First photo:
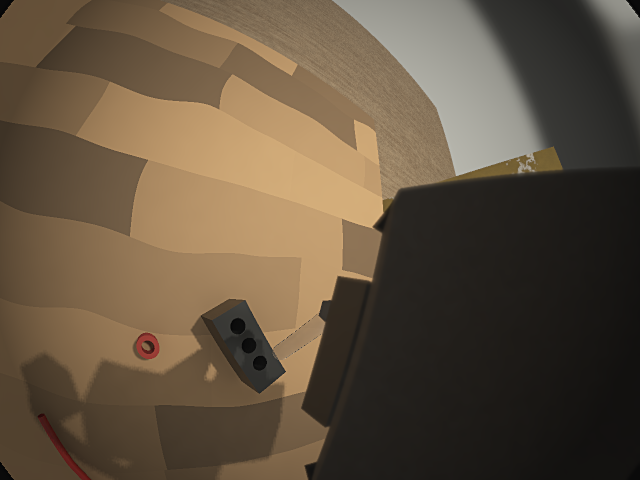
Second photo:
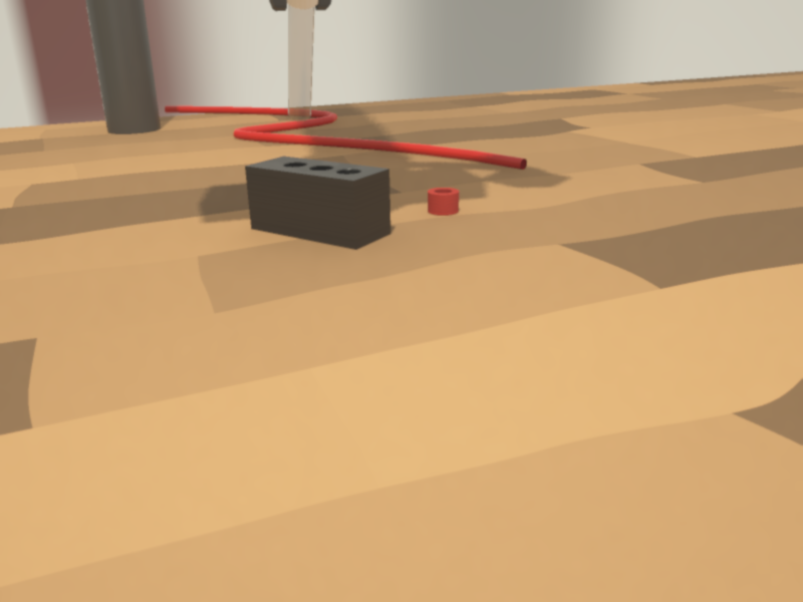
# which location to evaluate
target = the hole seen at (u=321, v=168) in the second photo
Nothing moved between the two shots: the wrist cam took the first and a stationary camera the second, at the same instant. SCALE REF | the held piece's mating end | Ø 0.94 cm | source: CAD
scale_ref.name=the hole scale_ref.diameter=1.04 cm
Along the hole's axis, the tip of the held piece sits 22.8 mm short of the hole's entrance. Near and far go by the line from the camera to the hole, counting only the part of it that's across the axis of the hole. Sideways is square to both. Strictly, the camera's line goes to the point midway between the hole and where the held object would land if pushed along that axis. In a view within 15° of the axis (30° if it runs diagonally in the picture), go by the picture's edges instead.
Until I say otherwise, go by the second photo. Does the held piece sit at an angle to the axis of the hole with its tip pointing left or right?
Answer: Left

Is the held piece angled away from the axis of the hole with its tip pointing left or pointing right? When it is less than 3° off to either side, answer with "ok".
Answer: Left

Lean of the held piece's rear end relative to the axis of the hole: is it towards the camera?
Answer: Yes

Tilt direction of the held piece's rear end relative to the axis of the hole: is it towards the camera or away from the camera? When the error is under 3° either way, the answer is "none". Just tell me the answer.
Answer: Towards

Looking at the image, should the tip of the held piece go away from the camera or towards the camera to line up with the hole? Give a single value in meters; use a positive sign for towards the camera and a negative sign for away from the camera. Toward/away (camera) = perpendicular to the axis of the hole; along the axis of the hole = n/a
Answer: -0.0014
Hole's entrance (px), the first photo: (249, 345)
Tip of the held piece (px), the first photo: (278, 353)
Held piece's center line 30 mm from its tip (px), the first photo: (310, 331)
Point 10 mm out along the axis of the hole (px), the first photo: (256, 348)
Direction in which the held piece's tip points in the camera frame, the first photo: [-0.63, 0.66, 0.41]
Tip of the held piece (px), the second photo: (299, 115)
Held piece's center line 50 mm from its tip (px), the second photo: (301, 6)
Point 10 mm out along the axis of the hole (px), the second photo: (319, 144)
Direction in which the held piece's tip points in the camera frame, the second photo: [-0.13, 0.58, 0.81]
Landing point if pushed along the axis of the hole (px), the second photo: (303, 169)
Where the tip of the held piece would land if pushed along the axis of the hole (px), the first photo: (260, 346)
